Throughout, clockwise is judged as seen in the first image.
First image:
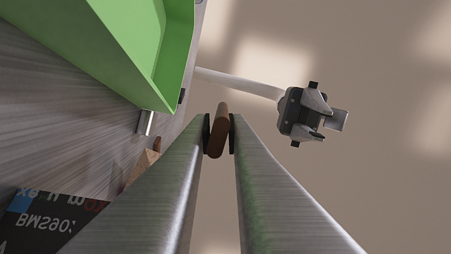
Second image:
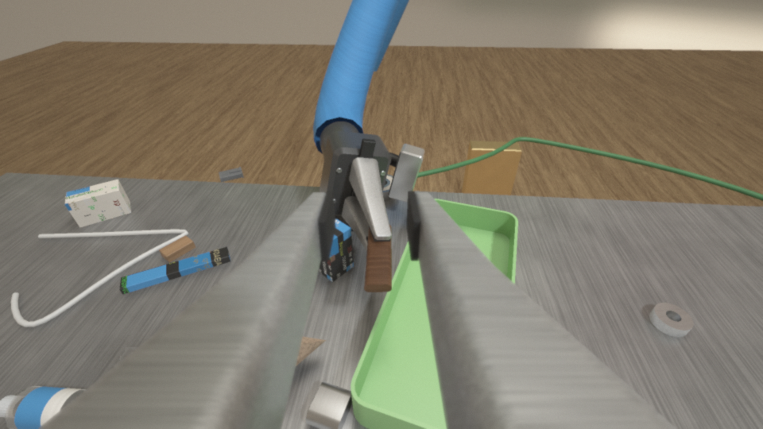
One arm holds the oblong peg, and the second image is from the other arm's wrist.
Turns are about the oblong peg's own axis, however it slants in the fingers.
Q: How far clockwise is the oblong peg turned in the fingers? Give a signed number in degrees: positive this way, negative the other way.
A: 16
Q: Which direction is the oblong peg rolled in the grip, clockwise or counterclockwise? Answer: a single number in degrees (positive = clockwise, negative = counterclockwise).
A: 16
